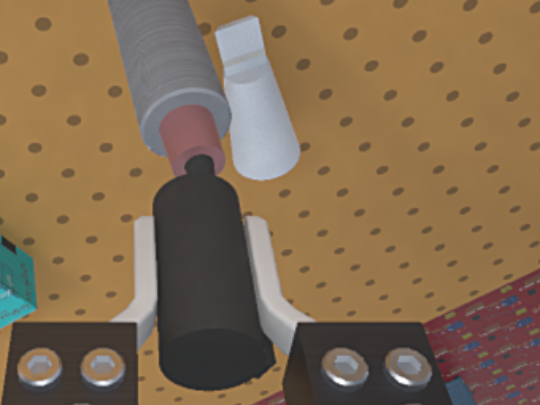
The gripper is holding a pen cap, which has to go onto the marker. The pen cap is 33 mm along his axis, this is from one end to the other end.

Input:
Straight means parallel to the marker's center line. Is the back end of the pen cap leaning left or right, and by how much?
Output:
Left, 7°

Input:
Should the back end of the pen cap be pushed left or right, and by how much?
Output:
Right, 7°

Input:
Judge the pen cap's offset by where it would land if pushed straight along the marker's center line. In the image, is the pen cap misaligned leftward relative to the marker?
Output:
Yes

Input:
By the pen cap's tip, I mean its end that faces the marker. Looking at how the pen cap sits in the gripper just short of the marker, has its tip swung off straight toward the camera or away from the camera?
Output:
Its tip has swung 7° away from the camera.

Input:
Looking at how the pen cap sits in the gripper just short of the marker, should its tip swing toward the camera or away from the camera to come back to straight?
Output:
Its tip should swing 7° toward the camera.

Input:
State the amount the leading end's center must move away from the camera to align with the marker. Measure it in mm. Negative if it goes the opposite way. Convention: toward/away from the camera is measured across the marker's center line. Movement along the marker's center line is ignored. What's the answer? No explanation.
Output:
1.6

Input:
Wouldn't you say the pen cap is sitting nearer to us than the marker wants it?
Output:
Yes

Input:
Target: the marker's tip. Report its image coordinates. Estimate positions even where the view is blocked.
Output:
(208, 193)

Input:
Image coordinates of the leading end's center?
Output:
(195, 204)

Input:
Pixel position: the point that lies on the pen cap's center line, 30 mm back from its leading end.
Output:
(210, 343)

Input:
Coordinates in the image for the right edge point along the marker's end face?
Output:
(217, 190)

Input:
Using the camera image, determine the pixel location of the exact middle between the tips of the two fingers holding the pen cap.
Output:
(198, 223)

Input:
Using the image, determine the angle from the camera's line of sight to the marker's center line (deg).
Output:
49°

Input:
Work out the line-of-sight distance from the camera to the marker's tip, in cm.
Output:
13.4 cm

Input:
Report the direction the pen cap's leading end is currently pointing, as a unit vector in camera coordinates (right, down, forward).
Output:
[0.00, -0.66, 0.75]

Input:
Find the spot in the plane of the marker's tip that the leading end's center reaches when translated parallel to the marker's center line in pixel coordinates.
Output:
(191, 192)

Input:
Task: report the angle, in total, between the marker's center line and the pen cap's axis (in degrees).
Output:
10°
